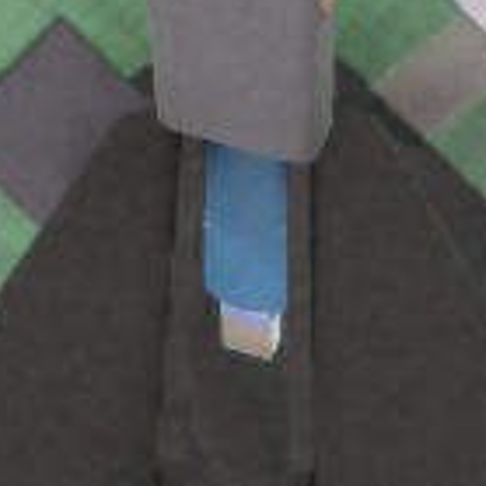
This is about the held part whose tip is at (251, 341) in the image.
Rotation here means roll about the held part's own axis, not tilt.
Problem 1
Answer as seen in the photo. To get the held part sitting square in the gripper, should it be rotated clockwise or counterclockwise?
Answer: counterclockwise

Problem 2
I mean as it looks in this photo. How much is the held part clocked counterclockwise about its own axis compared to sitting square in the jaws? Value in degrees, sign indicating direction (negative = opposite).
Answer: -19

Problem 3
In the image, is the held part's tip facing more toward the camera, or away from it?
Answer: away
